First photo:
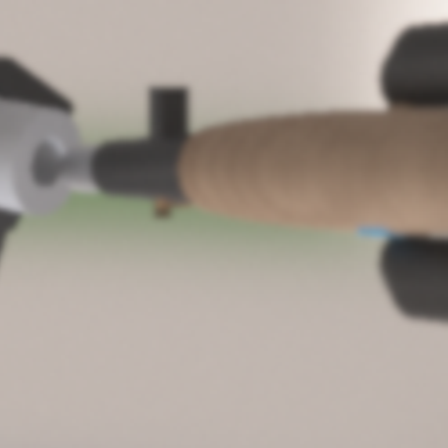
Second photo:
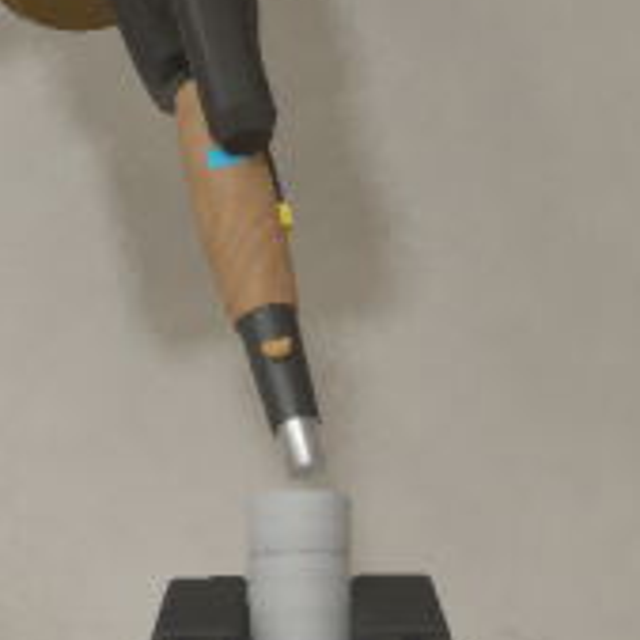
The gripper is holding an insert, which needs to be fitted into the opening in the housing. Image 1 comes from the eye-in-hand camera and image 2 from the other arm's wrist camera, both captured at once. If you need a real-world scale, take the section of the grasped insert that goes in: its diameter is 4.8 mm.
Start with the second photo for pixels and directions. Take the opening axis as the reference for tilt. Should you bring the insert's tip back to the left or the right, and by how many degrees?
The left, 14°
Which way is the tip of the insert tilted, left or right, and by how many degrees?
Right, 14 degrees
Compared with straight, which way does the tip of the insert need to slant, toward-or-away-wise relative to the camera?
Away from the camera
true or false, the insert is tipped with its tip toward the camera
true
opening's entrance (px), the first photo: (47, 163)
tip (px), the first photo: (77, 167)
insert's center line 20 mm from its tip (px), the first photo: (222, 169)
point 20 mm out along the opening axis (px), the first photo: (218, 200)
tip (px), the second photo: (308, 471)
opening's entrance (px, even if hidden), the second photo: (298, 497)
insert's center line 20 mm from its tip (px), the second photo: (264, 311)
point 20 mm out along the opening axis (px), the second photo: (295, 319)
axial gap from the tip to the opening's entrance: 2.9 mm
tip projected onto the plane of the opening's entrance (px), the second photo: (308, 497)
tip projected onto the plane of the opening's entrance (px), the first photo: (55, 162)
